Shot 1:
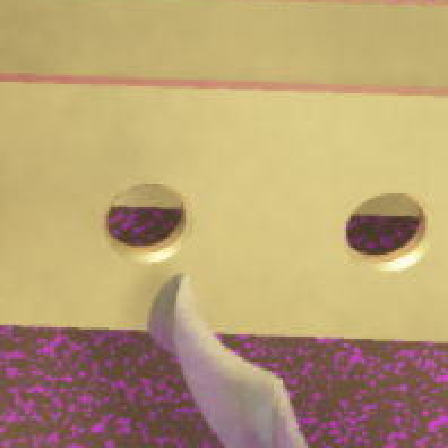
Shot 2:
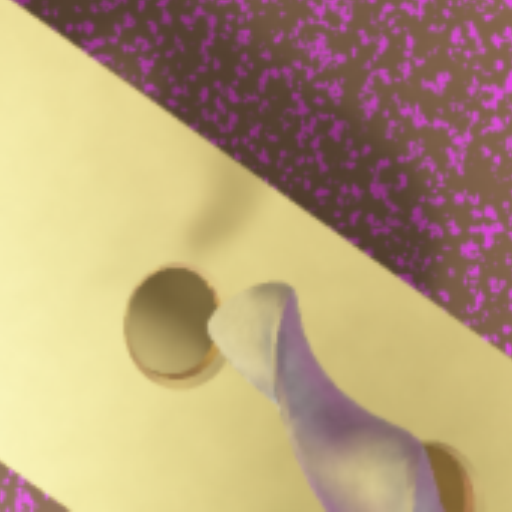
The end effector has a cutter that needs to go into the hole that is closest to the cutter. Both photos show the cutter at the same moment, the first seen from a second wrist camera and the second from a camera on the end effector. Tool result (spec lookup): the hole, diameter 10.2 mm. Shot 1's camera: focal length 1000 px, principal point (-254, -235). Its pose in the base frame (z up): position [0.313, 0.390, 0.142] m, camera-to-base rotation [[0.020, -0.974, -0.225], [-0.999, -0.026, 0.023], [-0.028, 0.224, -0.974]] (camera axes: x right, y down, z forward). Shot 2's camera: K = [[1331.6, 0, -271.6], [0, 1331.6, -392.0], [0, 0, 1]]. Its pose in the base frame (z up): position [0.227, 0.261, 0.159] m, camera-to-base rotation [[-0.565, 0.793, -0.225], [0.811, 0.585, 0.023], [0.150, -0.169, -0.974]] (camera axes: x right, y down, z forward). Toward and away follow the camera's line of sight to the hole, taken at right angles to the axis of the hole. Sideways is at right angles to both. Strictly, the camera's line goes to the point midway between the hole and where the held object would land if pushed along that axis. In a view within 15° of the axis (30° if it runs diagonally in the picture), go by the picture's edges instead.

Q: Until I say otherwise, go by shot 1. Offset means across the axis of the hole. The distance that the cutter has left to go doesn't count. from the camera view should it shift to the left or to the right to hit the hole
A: to the right

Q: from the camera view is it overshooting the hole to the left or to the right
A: to the left

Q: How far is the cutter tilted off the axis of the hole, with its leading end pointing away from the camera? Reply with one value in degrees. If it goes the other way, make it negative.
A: 10.7

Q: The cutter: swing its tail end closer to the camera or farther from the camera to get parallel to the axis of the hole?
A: Farther

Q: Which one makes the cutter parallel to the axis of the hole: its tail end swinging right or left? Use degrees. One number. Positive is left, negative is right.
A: 7.6

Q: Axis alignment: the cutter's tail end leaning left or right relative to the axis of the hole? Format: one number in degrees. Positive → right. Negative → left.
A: 7.6

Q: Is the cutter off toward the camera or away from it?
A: away

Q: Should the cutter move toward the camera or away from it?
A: toward
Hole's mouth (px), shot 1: (148, 223)
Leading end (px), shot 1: (169, 305)
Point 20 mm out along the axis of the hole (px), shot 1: (214, 346)
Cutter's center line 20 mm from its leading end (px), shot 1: (251, 411)
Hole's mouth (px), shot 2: (179, 325)
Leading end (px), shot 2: (250, 310)
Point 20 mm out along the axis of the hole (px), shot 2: (295, 411)
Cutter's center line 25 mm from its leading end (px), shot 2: (384, 491)
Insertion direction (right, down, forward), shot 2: [-0.15, 0.17, 0.97]
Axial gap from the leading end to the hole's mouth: 8.6 mm
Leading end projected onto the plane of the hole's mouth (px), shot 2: (204, 280)
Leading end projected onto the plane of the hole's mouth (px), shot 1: (143, 256)

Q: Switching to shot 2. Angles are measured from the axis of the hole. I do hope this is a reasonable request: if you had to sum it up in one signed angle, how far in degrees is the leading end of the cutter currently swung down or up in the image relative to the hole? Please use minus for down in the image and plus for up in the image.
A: +13.0°

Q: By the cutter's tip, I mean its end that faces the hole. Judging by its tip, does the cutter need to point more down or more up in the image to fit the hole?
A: down

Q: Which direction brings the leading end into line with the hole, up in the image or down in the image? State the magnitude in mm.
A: Down, 4.8 mm

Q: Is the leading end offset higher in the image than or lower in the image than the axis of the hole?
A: Higher
